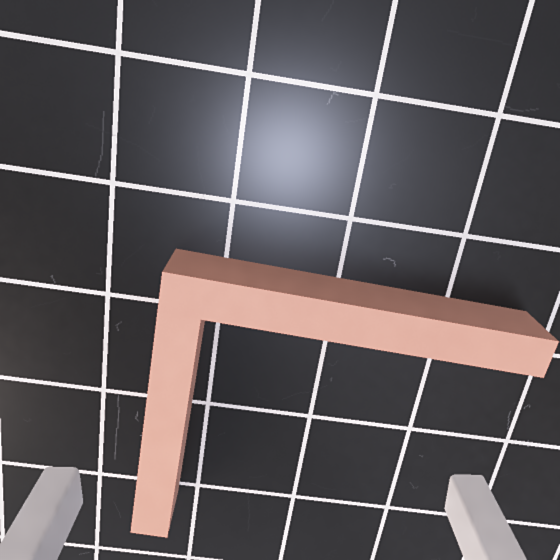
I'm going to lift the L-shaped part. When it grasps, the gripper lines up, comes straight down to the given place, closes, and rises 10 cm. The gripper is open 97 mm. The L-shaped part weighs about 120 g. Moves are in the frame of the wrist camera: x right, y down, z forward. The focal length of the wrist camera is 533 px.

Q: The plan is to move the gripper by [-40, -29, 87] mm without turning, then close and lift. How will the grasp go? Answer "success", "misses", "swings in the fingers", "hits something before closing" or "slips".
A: success

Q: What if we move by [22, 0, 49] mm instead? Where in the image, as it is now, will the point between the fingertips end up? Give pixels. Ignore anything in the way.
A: [329, 435]

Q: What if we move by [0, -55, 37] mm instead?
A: [268, 280]
